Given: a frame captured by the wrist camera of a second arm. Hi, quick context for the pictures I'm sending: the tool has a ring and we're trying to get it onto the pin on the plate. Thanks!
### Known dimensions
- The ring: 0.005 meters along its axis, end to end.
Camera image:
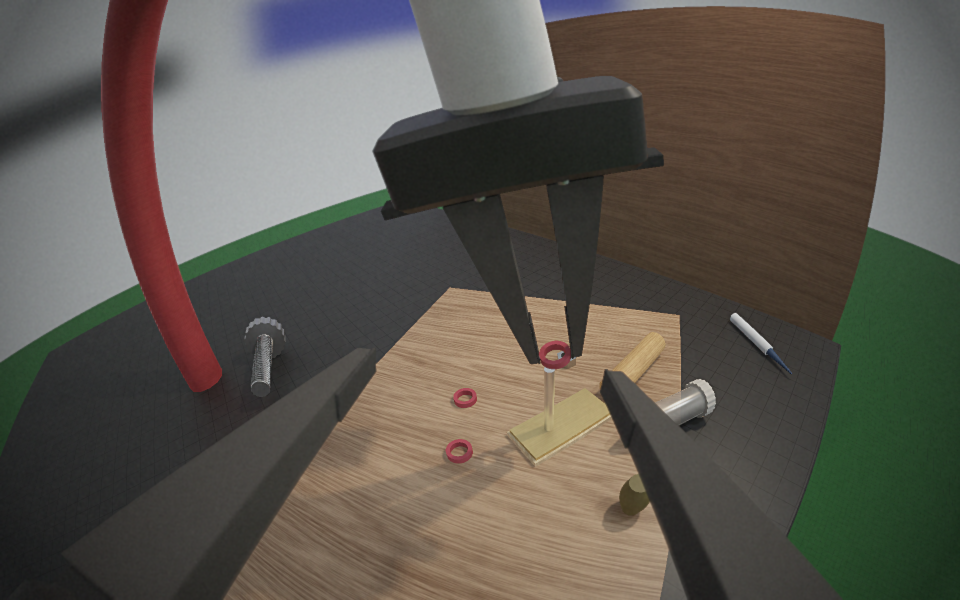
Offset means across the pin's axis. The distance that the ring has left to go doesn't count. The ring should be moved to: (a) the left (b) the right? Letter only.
a

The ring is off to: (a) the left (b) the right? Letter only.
b

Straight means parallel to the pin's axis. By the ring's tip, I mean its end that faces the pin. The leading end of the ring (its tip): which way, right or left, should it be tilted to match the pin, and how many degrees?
Left, 7.2°

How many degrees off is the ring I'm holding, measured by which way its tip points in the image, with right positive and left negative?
7.2°

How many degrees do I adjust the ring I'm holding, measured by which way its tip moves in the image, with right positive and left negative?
-7.2°

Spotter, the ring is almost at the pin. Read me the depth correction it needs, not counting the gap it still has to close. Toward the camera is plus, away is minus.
-4.3 mm

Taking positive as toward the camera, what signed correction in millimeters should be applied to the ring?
-4.3 mm

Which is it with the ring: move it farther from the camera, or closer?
Move it farther from the camera, 4.3 mm.

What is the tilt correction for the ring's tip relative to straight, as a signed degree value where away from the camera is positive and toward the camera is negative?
-9.7°
